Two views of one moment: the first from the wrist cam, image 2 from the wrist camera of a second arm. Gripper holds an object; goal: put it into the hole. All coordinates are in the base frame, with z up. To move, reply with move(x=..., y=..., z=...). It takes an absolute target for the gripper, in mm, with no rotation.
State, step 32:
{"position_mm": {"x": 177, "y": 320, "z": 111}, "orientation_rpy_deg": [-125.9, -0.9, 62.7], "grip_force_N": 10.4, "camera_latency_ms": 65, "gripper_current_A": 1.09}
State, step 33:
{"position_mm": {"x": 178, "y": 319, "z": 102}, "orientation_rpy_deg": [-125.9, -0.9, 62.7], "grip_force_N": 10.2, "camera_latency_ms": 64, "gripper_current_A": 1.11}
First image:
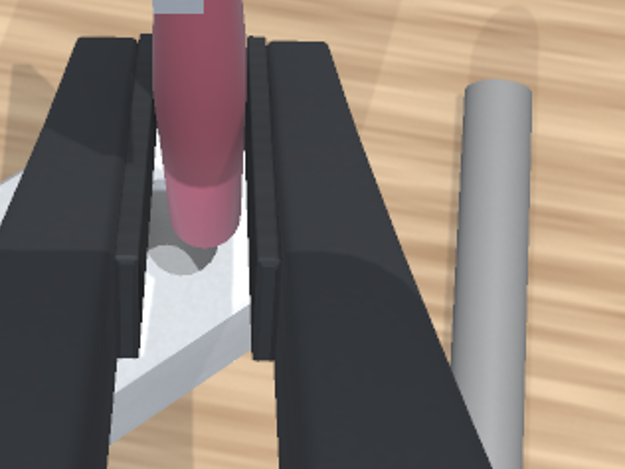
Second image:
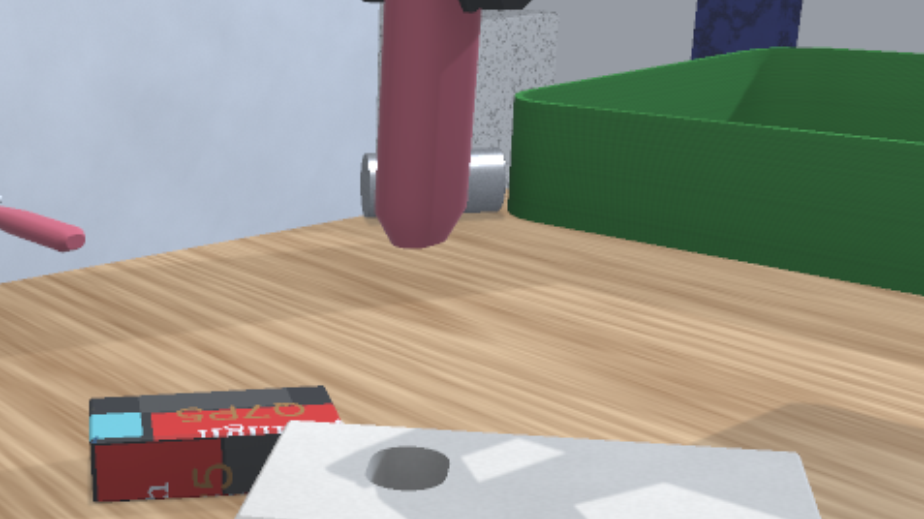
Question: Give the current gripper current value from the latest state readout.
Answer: 1.11 A
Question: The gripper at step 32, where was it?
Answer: {"x": 177, "y": 320, "z": 111}
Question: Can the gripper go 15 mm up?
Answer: move(x=178, y=319, z=117)
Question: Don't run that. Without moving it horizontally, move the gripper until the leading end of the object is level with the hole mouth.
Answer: move(x=178, y=319, z=75)
